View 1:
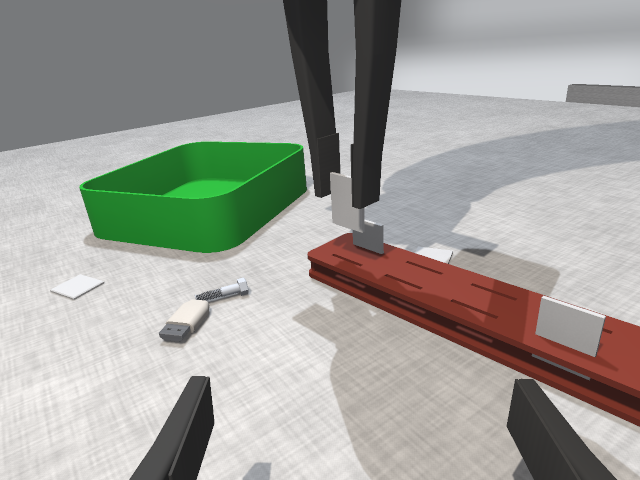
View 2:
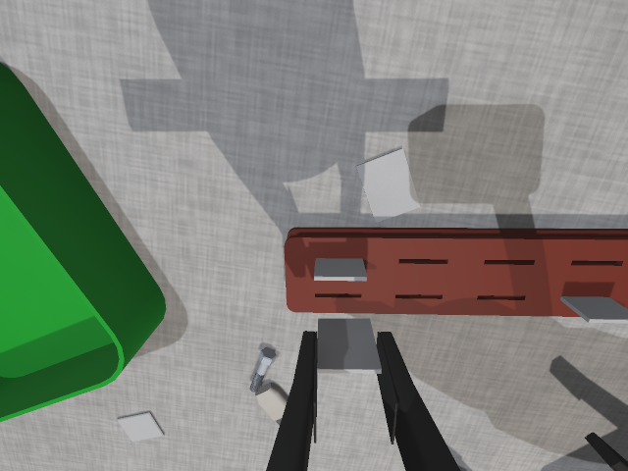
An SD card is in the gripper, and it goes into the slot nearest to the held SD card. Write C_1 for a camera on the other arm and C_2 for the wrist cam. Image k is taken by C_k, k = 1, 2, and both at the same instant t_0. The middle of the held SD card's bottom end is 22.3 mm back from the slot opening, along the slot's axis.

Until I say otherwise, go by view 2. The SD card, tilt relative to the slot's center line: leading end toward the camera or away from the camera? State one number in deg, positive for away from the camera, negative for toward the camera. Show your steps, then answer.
If it were straight, the SD card would be seen about 36° from end-on
It's seen about 36° from end-on
Its back end leans 36 - 36 = 0°
Answer: 0
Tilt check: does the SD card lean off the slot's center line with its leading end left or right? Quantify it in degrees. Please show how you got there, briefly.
Leading end at [343, 320]
30 mm back along its center line: [348, 367]
If it were straight, that would be at [347, 367]
The difference has a component of 1.2 px right
At about 2.66 px/mm, that's 1.2 / 2.66 = 0.5 mm
Its back end leans asin(0.5 / 30) = 1° that way, so its leading end points left
Answer: 1° left
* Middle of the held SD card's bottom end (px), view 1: [348, 227]
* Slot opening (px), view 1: [346, 259]
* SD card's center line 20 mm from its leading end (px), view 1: [347, 195]
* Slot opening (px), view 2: [338, 295]
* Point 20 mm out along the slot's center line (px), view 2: [339, 318]
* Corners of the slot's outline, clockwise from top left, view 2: [315, 293], [361, 293], [361, 297], [315, 297]
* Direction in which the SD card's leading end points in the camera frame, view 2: [0.02, -0.35, 0.93]
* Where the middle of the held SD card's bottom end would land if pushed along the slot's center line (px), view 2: [341, 294]
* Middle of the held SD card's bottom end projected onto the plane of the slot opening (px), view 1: [349, 260]
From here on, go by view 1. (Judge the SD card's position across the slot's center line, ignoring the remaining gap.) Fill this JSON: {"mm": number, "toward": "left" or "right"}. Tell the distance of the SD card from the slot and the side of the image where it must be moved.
{"mm": 1.7, "toward": "left"}
